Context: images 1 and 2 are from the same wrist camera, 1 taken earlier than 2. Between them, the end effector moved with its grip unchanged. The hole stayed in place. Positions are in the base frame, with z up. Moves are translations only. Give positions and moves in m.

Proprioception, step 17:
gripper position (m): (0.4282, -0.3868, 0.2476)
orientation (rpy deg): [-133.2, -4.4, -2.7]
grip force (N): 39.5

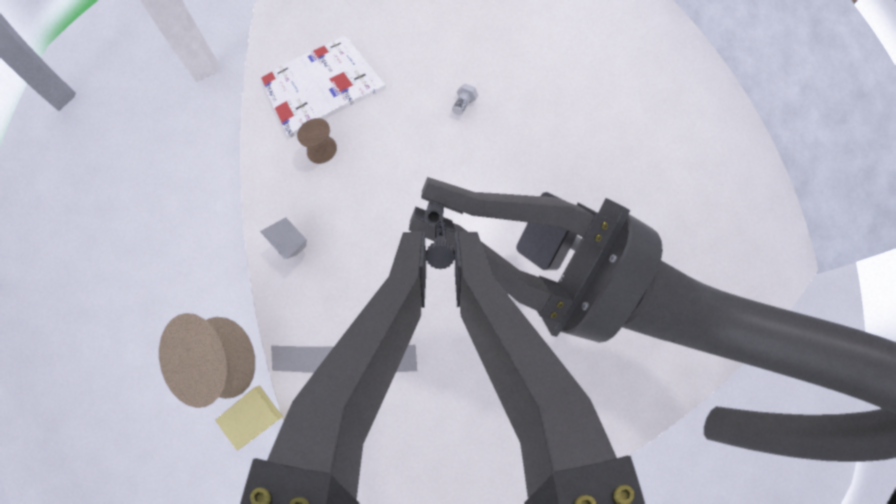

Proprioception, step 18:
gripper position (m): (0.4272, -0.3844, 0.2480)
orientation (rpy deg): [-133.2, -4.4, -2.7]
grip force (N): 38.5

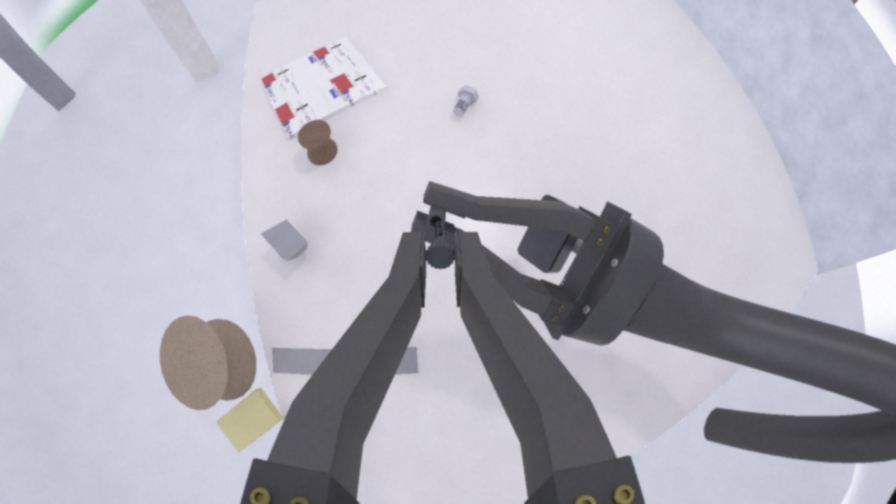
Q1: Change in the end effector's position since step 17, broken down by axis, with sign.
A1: (-0.0010, 0.0024, 0.0004)

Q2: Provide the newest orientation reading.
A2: [-133.2, -4.4, -2.7]
